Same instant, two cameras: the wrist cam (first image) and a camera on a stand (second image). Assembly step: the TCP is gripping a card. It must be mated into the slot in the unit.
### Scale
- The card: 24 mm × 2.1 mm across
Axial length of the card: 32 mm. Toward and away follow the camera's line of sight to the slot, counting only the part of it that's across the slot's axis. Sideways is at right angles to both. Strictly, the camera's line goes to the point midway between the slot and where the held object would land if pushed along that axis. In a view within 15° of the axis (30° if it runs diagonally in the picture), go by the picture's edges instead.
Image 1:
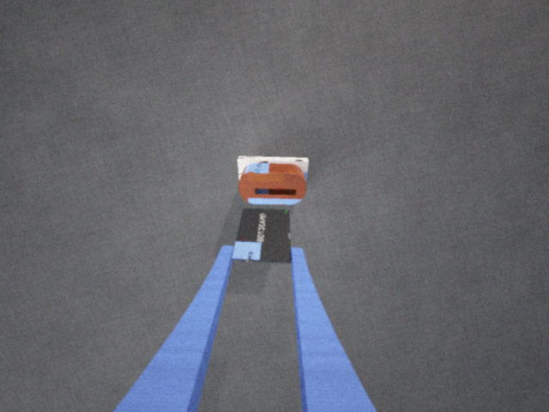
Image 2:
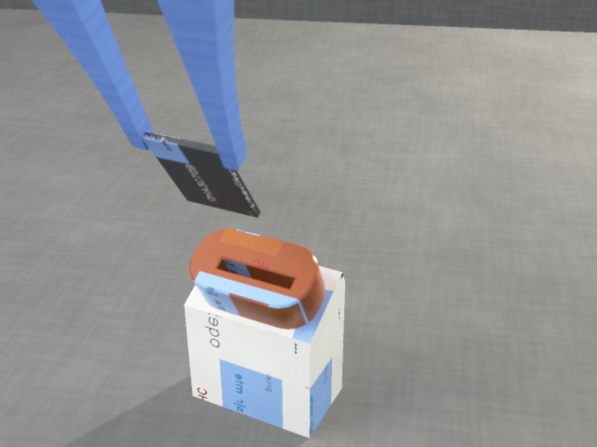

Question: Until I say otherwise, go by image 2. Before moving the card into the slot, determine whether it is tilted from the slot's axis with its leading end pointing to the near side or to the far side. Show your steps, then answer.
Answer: Leading end at (223, 206)
30 mm back along its center line: (184, 146)
If it were straight, that would be at (191, 137)
The difference has a component of 5.0 px to the near side
At about 2.69 px/mm, that's 5.0 / 2.69 = 1.9 mm
Its rear end leans asin(1.9 / 30) = 4° that way, so its leading end points to the far side
So: far side
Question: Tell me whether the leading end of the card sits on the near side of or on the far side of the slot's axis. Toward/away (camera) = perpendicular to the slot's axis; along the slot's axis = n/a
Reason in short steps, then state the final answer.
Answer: Image 2: leading end at (223, 206), slot at (255, 272)
Image 1: leading end at (266, 210), slot at (275, 192)
Let g be the gap along the axis, d the offset away from image 2's camera, and s the offset to the right in image 2
s ≈ -0.2 mm
In image 2 it looks 21.2 mm out along the axis: 0.58 g + 0.81 d = 21.2
In image 1 it looks 9.3 mm out along the axis: 0.49 g - 0.61 d - 0.62 s = 9.3
Solving: g = 27.1 mm, d = 6.7 mm
So: far side
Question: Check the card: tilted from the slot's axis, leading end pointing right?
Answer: yes
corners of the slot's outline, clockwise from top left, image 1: (255, 188), (296, 189), (296, 195), (255, 194)
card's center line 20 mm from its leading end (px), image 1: (263, 238)
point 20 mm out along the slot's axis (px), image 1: (275, 209)
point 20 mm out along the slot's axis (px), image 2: (238, 236)
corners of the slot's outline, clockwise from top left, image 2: (222, 257), (295, 277), (289, 288), (216, 267)
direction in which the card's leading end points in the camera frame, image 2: [0.25, 0.50, 0.83]
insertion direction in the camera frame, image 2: [0.20, 0.58, 0.79]
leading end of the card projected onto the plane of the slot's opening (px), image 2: (247, 257)
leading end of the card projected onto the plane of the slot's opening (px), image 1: (268, 185)
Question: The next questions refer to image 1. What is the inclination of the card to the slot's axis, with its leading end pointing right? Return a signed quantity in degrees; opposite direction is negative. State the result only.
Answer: +1
